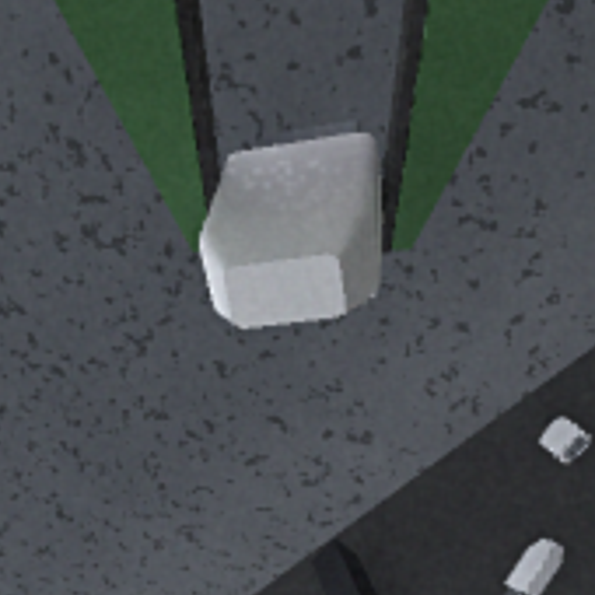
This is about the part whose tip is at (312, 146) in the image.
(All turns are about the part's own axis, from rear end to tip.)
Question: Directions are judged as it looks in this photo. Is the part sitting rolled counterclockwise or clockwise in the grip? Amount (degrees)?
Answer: Counterclockwise, 9 deg

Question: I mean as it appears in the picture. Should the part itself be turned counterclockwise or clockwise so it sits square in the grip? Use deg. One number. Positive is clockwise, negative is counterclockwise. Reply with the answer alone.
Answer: 9

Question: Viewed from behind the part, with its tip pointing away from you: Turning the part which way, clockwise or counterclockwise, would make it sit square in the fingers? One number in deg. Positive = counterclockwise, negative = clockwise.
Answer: -9

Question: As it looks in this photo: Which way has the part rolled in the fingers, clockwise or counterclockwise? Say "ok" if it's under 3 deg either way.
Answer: Counterclockwise
